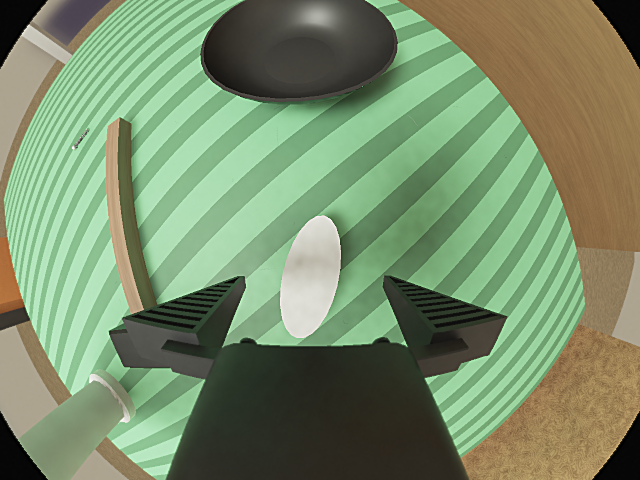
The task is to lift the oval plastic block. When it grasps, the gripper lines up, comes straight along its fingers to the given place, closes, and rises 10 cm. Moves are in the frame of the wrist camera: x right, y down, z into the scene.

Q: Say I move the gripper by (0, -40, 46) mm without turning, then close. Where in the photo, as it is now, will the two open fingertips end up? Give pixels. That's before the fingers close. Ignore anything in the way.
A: (265, 214) and (366, 214)

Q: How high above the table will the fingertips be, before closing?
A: 21 mm

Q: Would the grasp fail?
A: Yes

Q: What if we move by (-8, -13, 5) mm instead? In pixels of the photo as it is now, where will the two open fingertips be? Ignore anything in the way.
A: (234, 256) and (367, 256)

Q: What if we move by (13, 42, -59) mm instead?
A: (243, 429) and (447, 414)

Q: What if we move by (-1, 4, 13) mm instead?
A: (251, 284) and (375, 283)

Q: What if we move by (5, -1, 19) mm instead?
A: (263, 275) and (383, 274)

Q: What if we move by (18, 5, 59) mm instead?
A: (292, 275) and (384, 274)

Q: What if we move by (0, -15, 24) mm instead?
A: (257, 250) and (373, 249)

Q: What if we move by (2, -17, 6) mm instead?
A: (252, 249) and (385, 249)

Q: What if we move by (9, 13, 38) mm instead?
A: (276, 291) and (380, 290)
